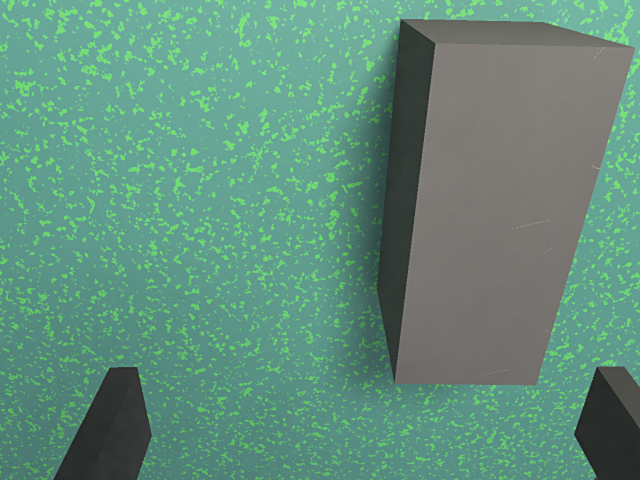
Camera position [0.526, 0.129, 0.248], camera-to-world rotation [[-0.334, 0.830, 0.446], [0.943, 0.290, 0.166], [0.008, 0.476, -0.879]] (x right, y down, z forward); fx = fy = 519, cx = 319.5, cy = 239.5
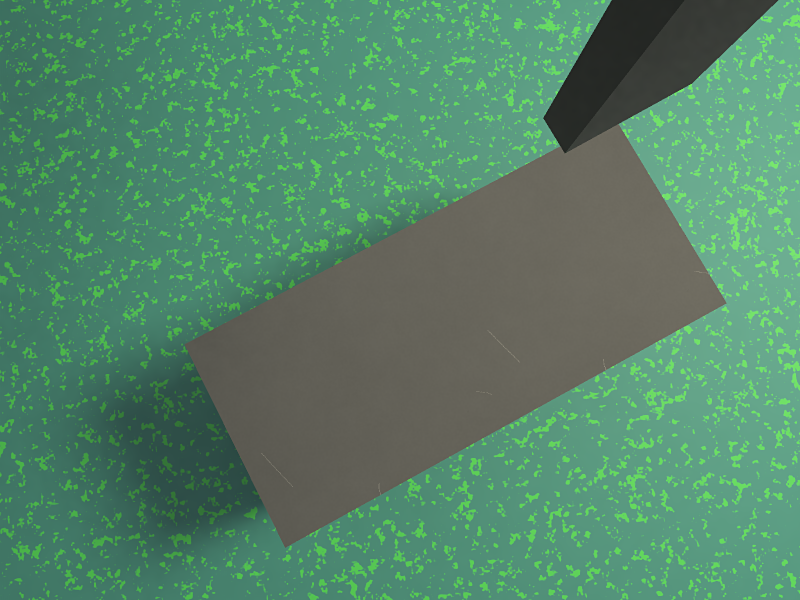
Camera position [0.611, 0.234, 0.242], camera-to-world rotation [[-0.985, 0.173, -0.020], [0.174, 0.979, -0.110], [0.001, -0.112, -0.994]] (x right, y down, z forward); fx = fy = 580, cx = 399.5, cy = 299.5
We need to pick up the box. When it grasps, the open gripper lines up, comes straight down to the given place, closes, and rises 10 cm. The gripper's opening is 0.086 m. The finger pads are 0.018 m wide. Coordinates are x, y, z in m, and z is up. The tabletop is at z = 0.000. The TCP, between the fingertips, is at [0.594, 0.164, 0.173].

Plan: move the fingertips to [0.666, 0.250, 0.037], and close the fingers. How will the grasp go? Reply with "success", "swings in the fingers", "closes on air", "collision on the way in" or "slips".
success

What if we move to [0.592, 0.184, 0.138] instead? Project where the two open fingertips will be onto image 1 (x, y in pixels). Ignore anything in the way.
[262, 311] and [590, 311]
